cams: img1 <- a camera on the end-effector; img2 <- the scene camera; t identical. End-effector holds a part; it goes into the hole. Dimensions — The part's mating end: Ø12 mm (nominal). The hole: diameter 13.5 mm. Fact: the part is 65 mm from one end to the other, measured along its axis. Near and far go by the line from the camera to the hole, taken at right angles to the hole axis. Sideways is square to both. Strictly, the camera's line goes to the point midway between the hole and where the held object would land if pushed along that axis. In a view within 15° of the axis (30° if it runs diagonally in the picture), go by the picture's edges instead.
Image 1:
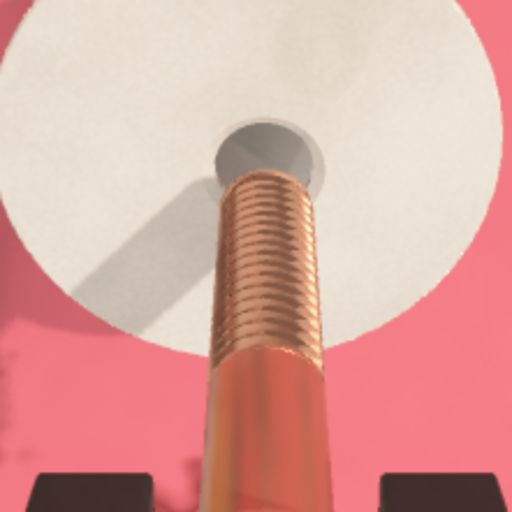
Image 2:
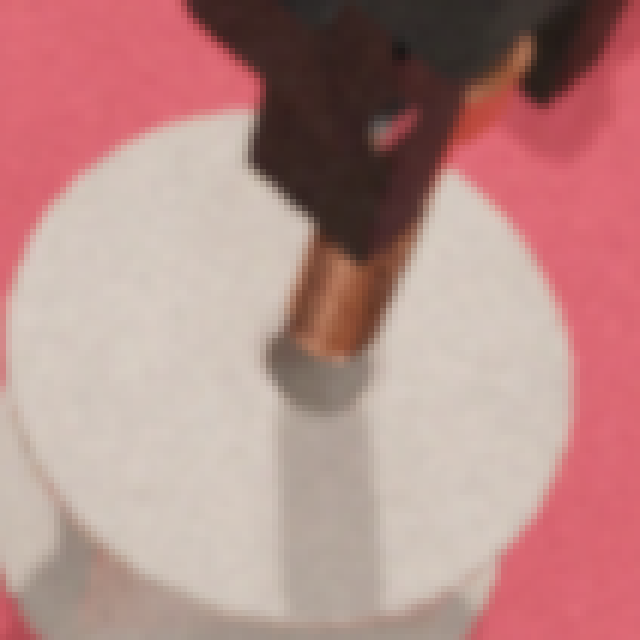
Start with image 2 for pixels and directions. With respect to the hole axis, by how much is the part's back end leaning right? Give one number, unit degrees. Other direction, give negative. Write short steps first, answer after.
Tip at (333, 317)
10 mm back along its center line: (347, 277)
If it were straight, that would be at (347, 277)
The difference has a component of 0.0 px left
At about 8.8 px/mm, that's 0.0 / 8.8 = 0.0 mm
Its back end leans asin(0.0 / 10) = 0° that way
Answer: 0
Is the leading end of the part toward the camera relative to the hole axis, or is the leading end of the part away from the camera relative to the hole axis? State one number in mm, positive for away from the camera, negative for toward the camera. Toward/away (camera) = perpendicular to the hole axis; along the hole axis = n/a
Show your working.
Image 2: tip at (333, 317), hole at (321, 358)
Image 1: tip at (266, 208), hole at (263, 171)
Let g be the gap along the axis, d the offset away from image 2's camera, and s the offset to the right in image 2
s ≈ -0.3 mm
In image 2 it looks 5.0 mm out along the axis: 0.47 g + 0.88 d = 5.0
In image 1 it looks 4.5 mm out along the axis: 0.51 g - 0.37 d + 0.77 s = 4.5
Solving: g = 9.7 mm, d = 0.5 mm
Answer: +0.5
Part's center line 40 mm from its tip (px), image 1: (266, 449)
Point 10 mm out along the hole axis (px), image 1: (263, 213)
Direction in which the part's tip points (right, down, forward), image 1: [0.00, -0.34, 0.94]
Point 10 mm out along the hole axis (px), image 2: (334, 320)
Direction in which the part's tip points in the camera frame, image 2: [-0.04, 0.52, 0.85]
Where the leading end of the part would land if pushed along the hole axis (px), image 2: (320, 353)
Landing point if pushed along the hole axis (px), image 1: (266, 168)
